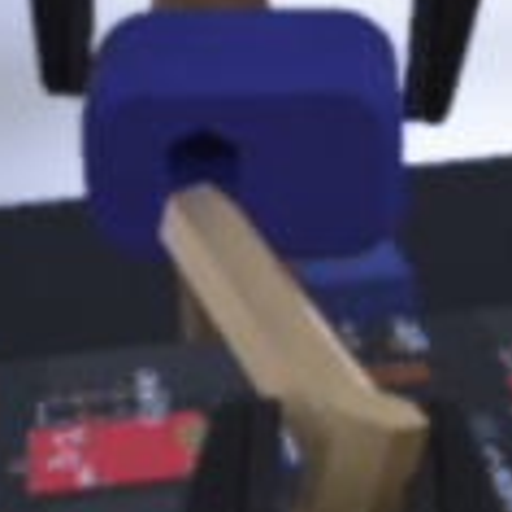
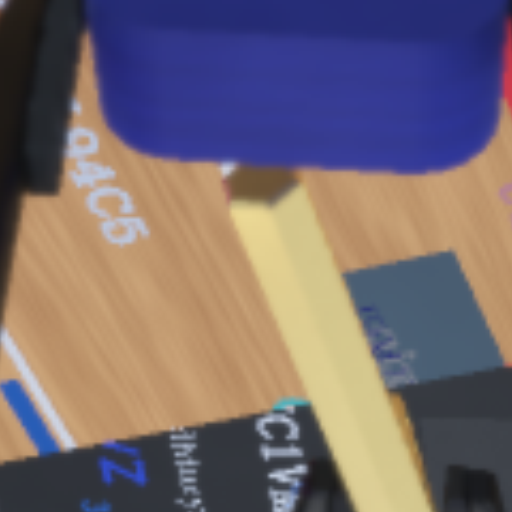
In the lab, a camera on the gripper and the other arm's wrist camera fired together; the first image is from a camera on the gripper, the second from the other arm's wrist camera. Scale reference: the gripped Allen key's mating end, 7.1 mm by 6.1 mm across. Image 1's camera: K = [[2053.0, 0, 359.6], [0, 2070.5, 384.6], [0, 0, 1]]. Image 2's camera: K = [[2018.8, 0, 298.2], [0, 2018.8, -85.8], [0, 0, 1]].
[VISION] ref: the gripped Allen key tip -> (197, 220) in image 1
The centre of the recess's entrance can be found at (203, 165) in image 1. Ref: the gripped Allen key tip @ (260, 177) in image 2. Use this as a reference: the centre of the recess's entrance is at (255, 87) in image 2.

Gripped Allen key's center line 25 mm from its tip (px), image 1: (270, 323)
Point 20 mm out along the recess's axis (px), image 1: (192, 270)
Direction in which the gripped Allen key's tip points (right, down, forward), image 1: [-0.29, -0.38, 0.88]
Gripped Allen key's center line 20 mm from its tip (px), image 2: (328, 344)
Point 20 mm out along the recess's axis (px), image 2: (264, 243)
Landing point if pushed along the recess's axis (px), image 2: (255, 87)
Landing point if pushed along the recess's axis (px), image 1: (203, 164)

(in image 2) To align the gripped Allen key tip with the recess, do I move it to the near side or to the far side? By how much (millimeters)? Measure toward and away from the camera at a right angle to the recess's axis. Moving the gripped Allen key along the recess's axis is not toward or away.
0.1 mm to the far side

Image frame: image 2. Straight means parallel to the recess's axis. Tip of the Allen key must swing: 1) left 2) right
2

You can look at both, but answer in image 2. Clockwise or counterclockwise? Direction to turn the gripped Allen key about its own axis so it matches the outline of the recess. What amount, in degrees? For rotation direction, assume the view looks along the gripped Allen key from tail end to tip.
17 degrees counterclockwise

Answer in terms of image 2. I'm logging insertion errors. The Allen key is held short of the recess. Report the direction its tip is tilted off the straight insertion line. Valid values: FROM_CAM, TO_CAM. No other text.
FROM_CAM

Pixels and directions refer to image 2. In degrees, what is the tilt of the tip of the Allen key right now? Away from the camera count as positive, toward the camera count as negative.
+10°
